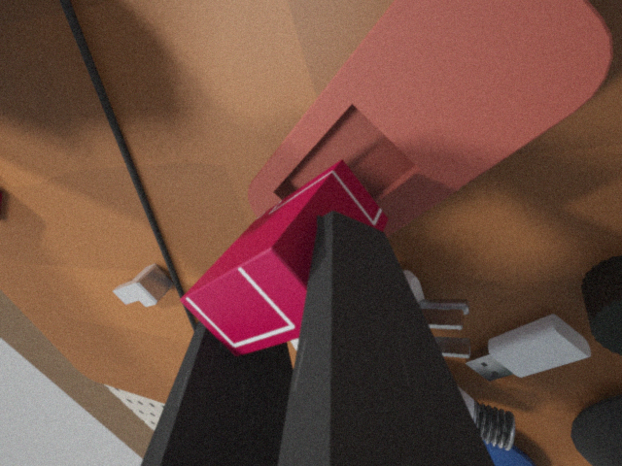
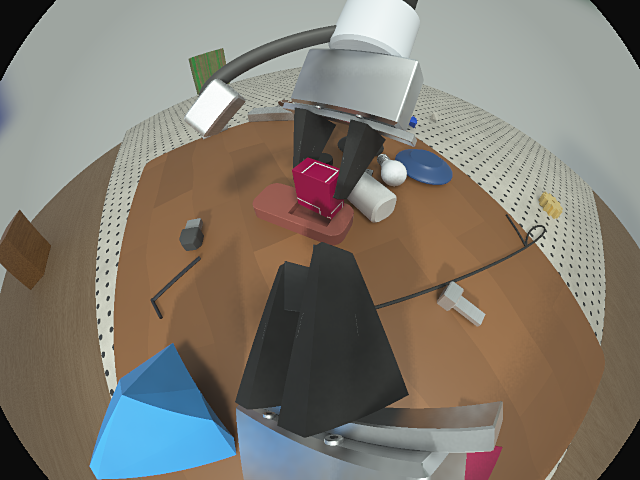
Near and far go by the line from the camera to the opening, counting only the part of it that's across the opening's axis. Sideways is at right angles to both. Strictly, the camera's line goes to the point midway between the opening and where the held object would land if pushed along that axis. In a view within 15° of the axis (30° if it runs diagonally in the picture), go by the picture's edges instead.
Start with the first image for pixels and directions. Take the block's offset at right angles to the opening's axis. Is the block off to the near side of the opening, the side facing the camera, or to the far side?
far

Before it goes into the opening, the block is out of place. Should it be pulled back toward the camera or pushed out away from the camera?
Pulled back

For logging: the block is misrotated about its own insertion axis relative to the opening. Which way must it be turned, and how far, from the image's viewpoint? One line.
counterclockwise 9 degrees

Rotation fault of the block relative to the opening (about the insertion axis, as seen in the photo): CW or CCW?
CW

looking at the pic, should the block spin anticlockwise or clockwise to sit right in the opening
anticlockwise

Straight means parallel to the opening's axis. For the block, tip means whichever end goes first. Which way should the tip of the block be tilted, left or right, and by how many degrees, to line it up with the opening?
Left, 2 degrees

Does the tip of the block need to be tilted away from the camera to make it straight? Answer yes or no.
no
